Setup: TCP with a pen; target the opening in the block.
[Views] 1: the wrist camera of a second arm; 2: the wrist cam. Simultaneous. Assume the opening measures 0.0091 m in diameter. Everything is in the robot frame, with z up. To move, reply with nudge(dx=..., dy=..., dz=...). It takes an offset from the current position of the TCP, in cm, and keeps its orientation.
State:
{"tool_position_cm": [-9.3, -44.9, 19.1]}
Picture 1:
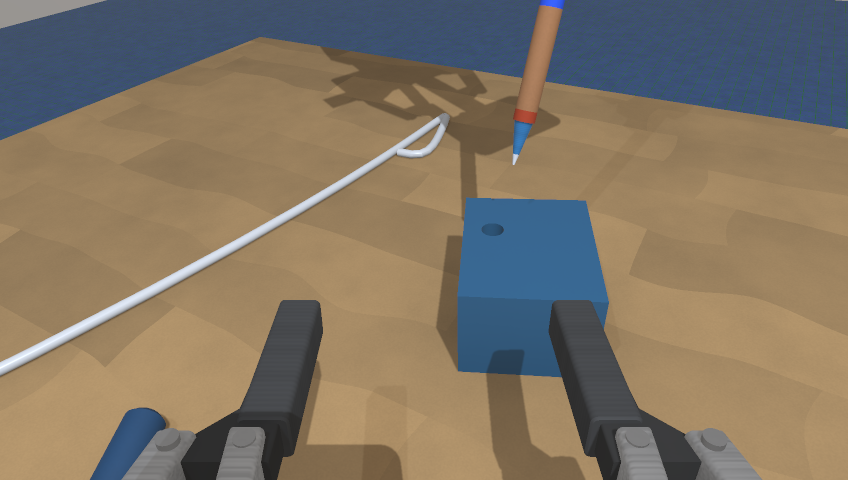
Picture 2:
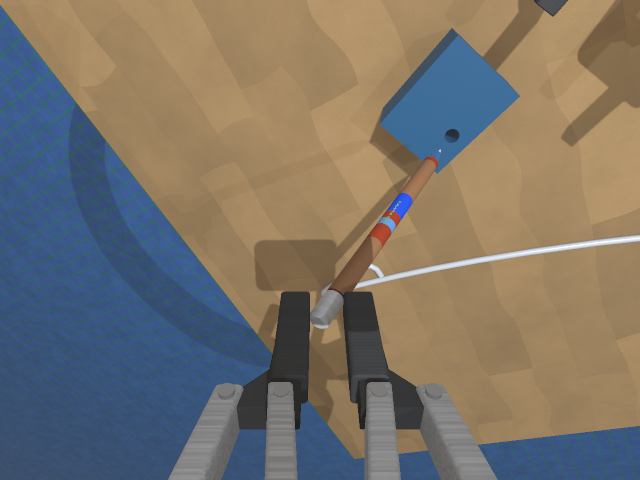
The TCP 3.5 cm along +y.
nudge(dx=0.0, dy=3.5, dz=0.0)
